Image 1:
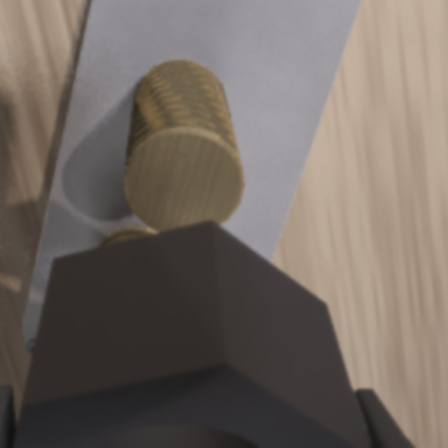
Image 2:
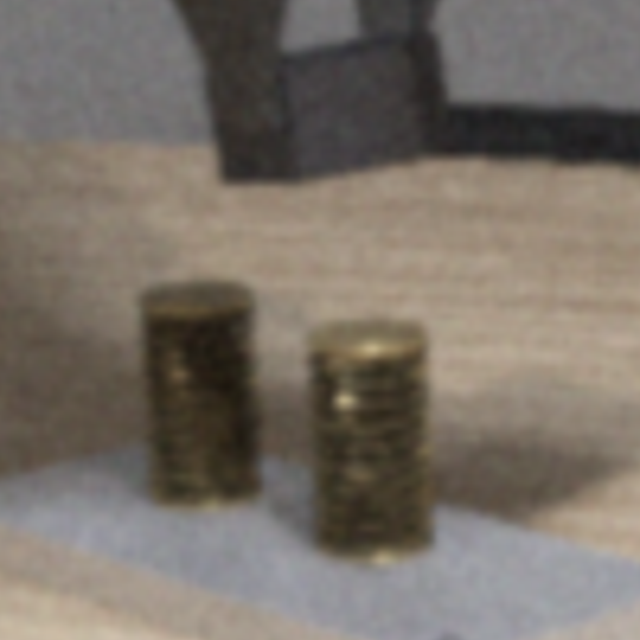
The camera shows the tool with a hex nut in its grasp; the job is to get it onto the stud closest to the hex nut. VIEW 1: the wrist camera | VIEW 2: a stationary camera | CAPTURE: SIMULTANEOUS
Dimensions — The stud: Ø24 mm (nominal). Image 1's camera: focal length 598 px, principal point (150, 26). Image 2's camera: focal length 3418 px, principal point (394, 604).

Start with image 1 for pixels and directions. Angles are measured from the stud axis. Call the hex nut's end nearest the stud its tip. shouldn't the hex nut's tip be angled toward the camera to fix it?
no
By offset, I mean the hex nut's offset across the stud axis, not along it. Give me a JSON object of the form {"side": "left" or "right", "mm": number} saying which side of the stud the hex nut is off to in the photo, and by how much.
{"side": "left", "mm": 2.4}
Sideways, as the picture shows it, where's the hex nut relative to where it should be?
Too far left
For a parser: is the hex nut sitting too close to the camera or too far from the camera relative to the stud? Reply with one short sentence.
It is too far from the camera.
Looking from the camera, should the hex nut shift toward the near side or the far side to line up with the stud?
Near side
